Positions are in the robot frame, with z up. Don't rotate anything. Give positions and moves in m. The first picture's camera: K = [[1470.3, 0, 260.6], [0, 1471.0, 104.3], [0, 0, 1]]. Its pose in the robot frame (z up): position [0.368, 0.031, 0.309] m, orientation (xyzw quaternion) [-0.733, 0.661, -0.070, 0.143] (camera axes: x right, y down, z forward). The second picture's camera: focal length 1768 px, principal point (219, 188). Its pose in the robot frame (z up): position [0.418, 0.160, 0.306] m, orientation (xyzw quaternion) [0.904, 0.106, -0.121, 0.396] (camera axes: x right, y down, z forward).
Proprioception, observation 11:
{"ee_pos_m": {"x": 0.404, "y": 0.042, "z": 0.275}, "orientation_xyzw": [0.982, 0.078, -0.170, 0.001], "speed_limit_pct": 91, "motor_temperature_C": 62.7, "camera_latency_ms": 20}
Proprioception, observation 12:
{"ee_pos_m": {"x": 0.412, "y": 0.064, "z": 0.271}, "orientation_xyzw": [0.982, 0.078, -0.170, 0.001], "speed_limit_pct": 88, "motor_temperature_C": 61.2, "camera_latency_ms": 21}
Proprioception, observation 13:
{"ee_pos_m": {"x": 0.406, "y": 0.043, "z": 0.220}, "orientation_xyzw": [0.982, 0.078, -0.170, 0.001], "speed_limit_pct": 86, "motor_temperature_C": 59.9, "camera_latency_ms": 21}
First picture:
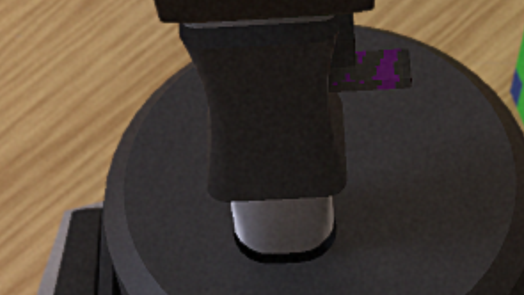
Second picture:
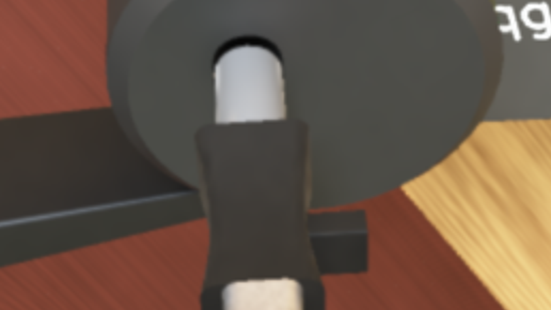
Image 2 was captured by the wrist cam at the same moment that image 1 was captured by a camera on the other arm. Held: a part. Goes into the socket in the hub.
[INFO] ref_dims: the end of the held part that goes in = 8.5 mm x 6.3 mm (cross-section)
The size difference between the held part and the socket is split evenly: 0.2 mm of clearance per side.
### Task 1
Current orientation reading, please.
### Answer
[0.982, 0.078, -0.170, 0.001]
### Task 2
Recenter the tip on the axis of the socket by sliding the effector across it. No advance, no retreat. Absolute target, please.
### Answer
{"x": 0.406, "y": 0.043, "z": 0.220}
